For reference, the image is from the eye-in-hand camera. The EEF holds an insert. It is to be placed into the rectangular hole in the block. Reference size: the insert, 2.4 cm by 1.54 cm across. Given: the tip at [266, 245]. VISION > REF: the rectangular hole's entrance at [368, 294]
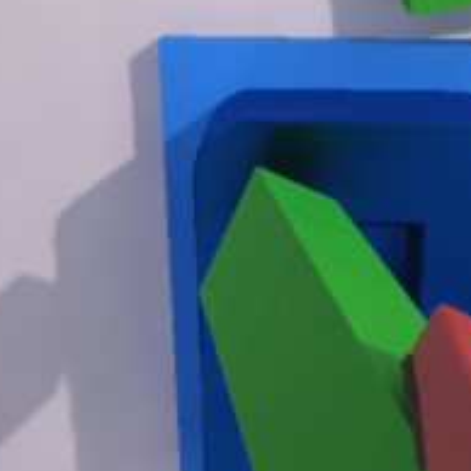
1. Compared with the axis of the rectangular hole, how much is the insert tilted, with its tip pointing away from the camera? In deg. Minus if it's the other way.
0
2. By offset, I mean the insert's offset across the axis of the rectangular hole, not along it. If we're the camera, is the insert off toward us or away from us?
toward us
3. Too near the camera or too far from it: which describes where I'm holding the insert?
Too near the camera.
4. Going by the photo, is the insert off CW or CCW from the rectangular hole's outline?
It's off 26° CW.
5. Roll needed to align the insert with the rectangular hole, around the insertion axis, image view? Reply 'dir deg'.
ccw 26
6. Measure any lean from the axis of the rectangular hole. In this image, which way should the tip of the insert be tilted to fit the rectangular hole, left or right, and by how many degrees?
Right, 12 degrees
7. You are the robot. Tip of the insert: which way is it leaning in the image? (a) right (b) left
b
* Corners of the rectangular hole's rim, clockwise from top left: [321, 226], [420, 227], [412, 358], [318, 357]
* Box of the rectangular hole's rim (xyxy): [318, 226, 420, 358]
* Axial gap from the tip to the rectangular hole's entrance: 18 mm
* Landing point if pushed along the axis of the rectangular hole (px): [269, 213]
